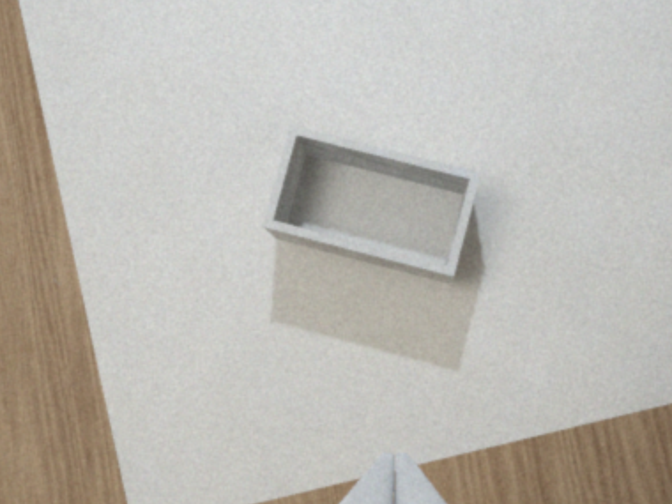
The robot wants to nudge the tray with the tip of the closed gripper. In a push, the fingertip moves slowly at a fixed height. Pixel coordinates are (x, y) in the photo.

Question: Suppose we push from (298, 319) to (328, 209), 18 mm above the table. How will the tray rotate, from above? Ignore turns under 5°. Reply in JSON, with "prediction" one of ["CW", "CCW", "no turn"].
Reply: {"prediction": "CW"}
